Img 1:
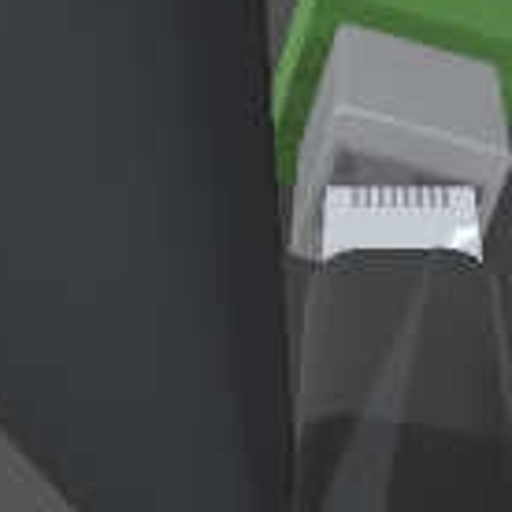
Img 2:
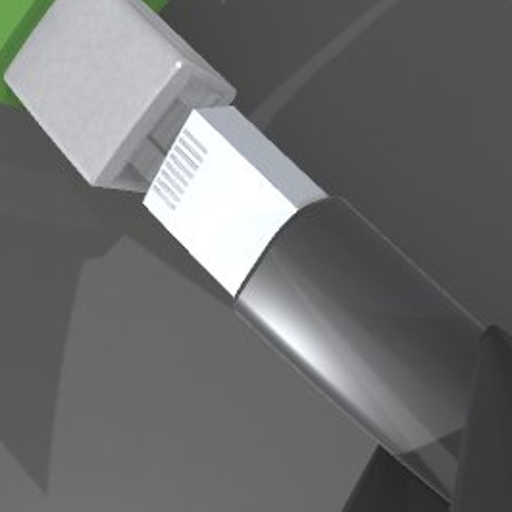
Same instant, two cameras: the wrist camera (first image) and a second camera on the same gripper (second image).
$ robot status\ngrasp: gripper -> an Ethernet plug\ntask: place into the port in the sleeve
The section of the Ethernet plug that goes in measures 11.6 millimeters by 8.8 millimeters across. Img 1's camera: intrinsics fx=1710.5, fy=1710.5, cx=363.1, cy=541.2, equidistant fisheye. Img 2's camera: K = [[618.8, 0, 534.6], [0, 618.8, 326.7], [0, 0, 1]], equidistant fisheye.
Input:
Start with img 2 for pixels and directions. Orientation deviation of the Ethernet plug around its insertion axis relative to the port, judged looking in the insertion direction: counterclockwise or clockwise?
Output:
counterclockwise
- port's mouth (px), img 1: [399, 206]
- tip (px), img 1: [400, 222]
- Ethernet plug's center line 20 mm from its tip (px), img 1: [403, 354]
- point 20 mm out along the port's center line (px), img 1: [402, 332]
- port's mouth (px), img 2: [168, 135]
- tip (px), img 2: [185, 152]
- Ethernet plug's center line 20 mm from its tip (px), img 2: [320, 284]
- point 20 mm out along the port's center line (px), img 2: [299, 264]
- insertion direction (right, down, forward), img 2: [-0.73, -0.67, -0.15]
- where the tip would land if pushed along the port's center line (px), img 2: [168, 135]
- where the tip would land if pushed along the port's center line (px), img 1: [399, 206]
